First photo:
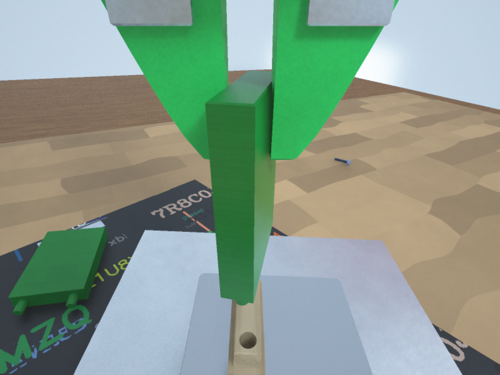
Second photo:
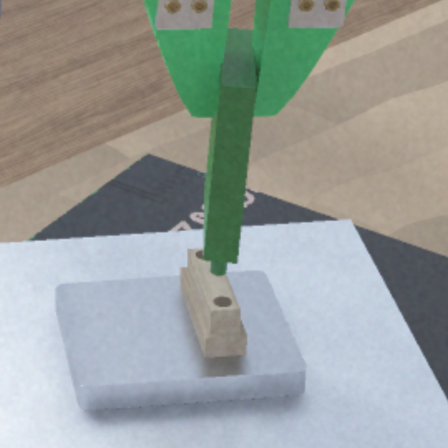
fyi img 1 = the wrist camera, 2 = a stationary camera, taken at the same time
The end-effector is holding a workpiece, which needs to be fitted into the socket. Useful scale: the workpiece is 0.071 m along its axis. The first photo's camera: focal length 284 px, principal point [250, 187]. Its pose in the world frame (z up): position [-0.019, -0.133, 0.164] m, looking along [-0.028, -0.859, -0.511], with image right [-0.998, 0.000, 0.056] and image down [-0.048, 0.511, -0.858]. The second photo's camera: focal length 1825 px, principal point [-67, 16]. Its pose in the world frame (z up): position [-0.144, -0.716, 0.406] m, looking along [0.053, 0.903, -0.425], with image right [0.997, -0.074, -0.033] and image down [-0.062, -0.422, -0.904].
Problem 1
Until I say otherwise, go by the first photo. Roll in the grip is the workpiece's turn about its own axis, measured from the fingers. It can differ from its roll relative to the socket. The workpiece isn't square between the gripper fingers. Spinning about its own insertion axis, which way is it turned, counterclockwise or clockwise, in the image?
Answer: clockwise

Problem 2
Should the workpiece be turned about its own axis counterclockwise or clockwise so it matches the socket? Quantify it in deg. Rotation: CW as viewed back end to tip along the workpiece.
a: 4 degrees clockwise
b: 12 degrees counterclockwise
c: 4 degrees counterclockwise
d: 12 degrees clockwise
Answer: b

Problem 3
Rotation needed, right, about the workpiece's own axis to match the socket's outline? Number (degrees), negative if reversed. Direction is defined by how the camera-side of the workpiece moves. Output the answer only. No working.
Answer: 12

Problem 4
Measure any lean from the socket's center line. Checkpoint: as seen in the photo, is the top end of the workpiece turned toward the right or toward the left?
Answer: left

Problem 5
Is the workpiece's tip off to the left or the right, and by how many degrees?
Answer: The right, 3°

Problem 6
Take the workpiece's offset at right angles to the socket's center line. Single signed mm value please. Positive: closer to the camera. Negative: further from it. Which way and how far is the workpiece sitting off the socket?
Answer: -5.5

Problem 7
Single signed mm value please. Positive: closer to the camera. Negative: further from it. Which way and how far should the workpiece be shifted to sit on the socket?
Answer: 5.5
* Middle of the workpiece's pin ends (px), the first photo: [250, 270]
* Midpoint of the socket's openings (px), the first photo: [248, 306]
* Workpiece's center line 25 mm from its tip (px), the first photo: [250, 219]
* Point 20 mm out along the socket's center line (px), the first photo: [251, 271]
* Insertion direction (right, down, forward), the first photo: [-0.06, 0.86, 0.51]
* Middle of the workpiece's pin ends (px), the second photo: [218, 249]
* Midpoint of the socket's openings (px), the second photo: [213, 277]
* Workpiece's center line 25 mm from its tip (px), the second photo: [224, 183]
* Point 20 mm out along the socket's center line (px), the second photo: [215, 226]
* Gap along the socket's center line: 14.6 mm
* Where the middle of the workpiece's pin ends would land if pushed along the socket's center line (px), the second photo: [216, 287]
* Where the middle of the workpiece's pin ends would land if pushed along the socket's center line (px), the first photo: [248, 294]

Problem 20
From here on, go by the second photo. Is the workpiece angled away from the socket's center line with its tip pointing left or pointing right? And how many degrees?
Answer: 3 degrees left
